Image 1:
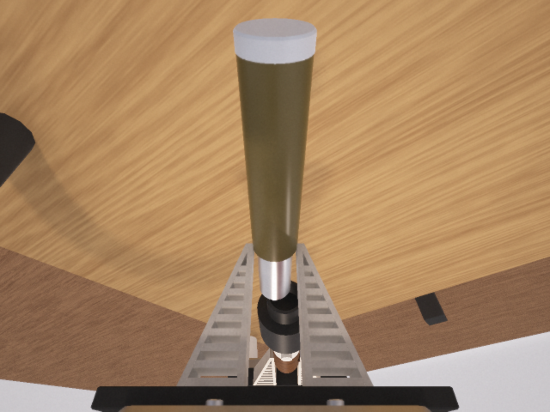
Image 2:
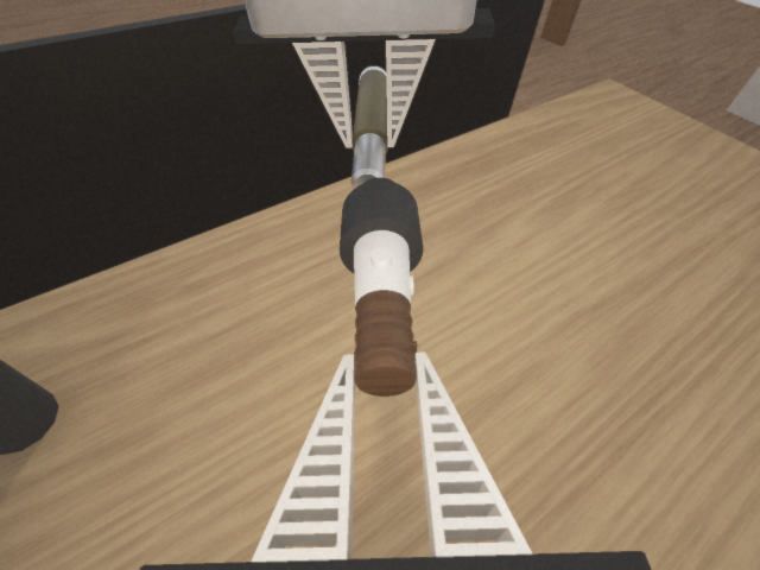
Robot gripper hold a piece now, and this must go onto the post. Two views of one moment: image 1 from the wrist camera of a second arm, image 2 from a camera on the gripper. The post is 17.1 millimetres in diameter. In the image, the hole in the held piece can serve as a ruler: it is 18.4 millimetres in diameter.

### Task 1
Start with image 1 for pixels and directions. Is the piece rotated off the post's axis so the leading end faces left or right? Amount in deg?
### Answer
2.1° left
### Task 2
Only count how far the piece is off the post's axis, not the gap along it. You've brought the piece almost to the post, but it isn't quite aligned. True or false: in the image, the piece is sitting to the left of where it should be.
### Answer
False
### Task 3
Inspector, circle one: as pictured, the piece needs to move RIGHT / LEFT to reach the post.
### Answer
Left
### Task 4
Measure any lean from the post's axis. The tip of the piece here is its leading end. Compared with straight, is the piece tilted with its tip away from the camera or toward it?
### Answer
It's tilted with its tip away from the camera.
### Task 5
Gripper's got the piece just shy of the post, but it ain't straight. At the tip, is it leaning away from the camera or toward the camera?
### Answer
Away
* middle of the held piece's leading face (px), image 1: (285, 295)
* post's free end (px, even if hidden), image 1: (274, 287)
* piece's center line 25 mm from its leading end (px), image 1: (285, 316)
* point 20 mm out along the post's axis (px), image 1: (274, 304)
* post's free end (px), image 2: (367, 185)
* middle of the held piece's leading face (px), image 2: (379, 197)
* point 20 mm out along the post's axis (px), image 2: (366, 211)
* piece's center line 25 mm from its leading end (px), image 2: (380, 230)
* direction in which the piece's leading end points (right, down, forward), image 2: [-0.02, -0.73, 0.68]
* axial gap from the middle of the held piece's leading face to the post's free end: 0.94 cm
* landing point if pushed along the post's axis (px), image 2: (379, 185)
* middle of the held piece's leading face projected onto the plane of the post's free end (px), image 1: (285, 287)
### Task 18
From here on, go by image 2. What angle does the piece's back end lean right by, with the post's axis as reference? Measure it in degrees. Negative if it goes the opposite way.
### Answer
1.9
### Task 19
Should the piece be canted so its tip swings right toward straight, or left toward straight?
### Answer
Right
